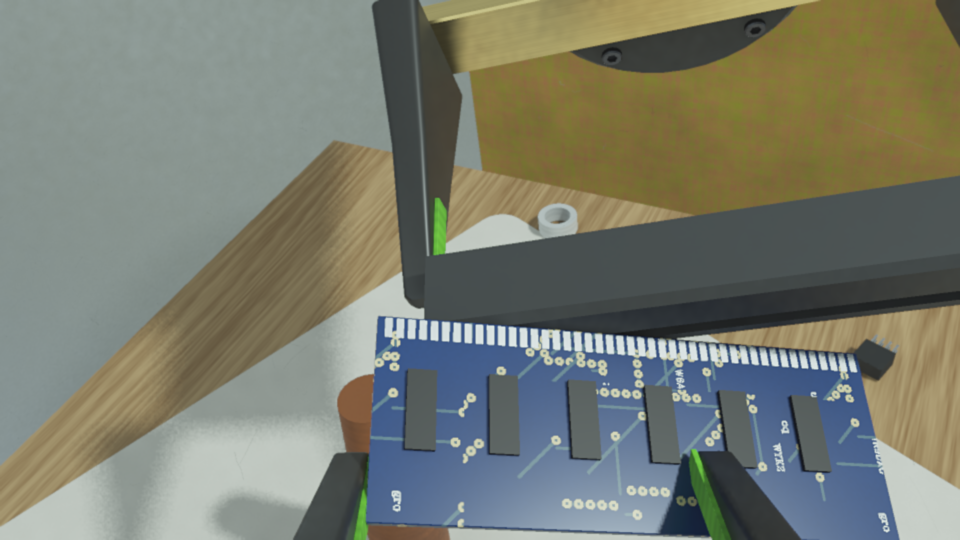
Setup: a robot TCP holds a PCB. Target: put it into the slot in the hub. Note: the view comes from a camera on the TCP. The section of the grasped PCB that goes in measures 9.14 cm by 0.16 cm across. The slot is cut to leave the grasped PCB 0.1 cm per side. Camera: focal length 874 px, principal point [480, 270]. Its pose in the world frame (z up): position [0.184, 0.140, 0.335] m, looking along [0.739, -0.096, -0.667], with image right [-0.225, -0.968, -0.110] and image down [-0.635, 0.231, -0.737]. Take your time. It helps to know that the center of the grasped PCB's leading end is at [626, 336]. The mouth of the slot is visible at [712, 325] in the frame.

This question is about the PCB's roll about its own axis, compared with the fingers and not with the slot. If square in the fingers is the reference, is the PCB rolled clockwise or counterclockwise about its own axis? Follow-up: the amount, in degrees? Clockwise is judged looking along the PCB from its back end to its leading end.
Clockwise, 10.6°

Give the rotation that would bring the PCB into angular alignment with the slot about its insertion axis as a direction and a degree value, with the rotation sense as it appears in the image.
anticlockwise 26.8 deg

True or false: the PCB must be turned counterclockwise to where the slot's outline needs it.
True

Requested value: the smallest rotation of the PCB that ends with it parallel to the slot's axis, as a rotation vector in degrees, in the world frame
[0, 0, 0]

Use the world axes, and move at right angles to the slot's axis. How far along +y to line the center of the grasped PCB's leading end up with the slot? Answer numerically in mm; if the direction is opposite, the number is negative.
-14

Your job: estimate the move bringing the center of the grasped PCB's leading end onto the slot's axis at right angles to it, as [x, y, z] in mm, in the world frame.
[-4.7, -14.4, 2.4]

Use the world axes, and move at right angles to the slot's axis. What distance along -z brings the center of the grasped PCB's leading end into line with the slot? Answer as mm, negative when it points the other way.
-2

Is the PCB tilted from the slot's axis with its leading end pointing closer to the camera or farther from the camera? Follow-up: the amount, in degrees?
0.0°

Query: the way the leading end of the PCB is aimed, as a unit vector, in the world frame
[0.92, -0.24, 0.31]
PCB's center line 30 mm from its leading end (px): [642, 500]
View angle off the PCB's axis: 65.3°

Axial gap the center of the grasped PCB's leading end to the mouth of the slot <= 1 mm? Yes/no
Yes
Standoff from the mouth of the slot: 0 mm
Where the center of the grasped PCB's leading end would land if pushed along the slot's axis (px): [626, 335]
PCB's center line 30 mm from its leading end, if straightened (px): [642, 500]
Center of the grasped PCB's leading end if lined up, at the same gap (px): [712, 326]
